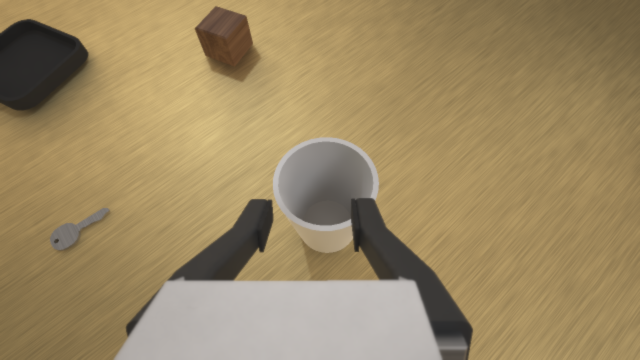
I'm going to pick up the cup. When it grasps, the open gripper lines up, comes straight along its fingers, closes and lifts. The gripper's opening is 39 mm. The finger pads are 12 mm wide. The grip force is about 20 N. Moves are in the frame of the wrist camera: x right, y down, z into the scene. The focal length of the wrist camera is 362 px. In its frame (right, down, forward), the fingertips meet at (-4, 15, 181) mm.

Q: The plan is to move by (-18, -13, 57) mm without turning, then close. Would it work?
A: Yes

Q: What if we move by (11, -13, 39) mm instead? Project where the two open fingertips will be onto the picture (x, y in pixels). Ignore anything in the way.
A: (298, 182) and (363, 181)

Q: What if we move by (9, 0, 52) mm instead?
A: (297, 202) and (357, 202)
